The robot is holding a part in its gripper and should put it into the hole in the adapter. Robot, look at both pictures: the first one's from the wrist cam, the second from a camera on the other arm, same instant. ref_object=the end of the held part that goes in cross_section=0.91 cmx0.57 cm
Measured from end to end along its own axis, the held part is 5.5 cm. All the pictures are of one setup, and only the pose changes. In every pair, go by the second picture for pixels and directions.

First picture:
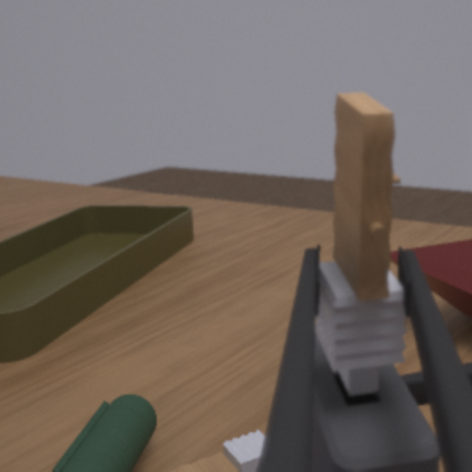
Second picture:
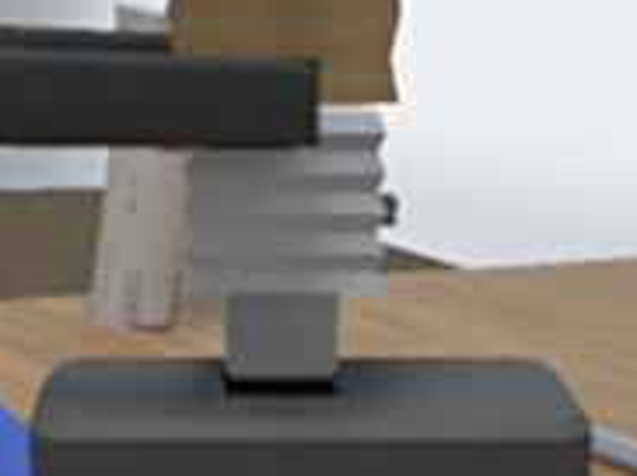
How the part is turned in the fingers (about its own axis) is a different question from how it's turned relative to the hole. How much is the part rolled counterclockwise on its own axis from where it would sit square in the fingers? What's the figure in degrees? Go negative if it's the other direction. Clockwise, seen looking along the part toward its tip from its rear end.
14
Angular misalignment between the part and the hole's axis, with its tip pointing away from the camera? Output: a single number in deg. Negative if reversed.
0
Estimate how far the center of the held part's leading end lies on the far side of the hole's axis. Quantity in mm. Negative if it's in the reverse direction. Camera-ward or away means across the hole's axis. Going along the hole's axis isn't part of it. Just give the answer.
0.0
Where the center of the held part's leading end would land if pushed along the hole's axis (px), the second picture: (280, 384)
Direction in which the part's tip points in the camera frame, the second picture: [0.00, 0.98, 0.21]

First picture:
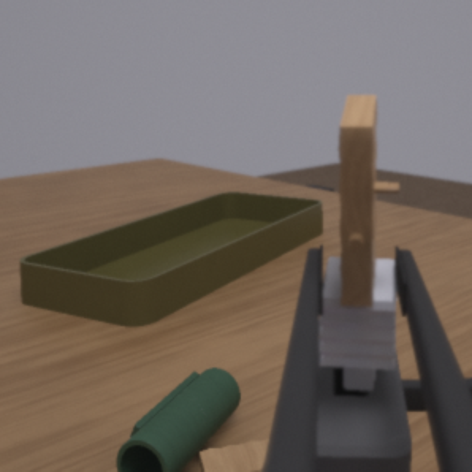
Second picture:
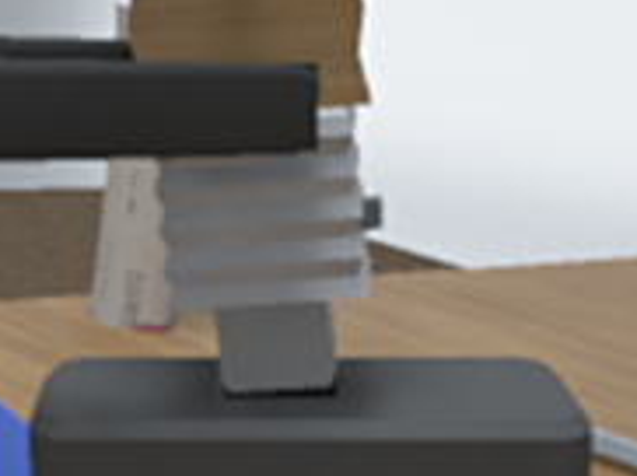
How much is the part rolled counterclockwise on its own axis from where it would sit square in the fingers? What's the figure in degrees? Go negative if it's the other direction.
-6
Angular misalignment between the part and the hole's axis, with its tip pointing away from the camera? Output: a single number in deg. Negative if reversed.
-1
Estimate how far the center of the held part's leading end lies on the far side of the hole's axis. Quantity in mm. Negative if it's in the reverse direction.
-1.9
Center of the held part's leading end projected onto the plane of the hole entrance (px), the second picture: (281, 391)
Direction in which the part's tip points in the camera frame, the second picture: [0.10, 0.98, 0.18]

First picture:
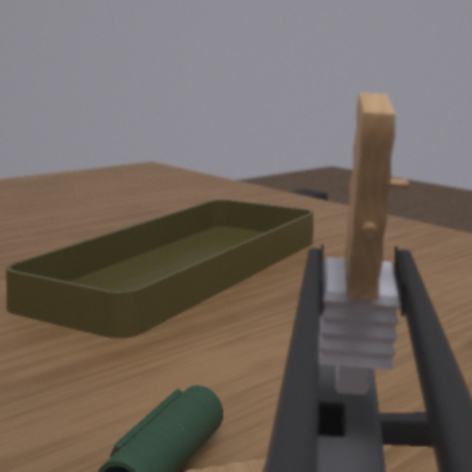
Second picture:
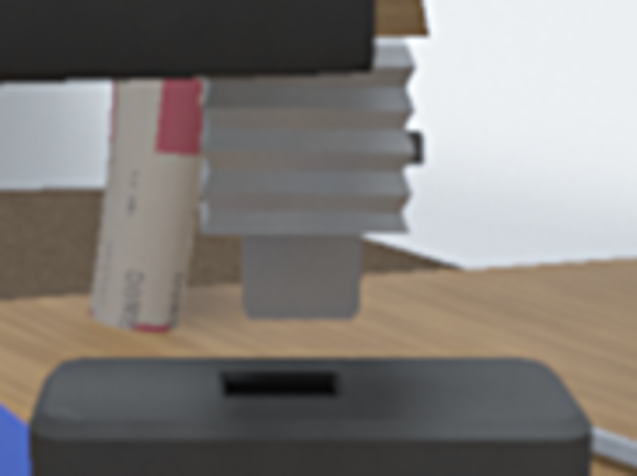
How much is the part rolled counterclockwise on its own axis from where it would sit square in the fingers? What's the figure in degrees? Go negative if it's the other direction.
0
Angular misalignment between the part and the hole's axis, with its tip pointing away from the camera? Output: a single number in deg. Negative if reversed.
2
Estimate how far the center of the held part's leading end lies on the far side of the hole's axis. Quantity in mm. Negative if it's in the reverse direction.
-4.2
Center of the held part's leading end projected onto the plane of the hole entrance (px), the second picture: (298, 399)
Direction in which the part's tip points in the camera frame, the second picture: [-0.01, 0.97, 0.25]

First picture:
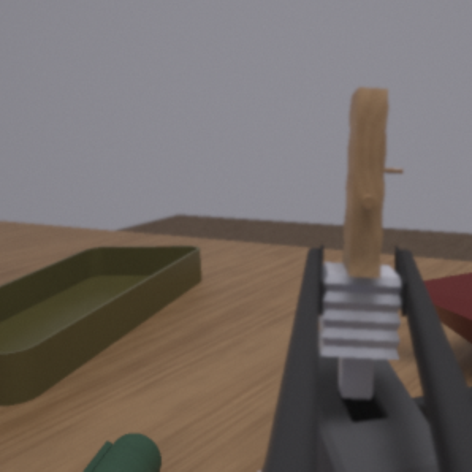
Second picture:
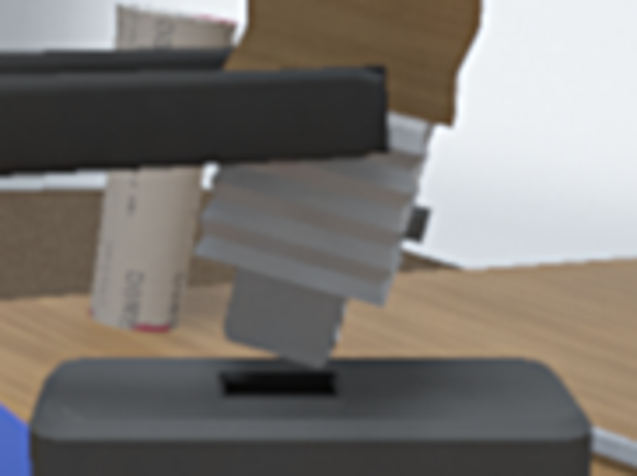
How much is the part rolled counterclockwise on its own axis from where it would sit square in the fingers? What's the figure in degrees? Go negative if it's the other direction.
2
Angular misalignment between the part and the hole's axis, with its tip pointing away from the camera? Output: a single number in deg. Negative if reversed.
6
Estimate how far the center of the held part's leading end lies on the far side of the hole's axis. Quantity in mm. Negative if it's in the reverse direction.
1.6
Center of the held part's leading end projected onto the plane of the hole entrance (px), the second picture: (278, 378)
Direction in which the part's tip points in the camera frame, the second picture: [-0.22, 0.92, 0.31]
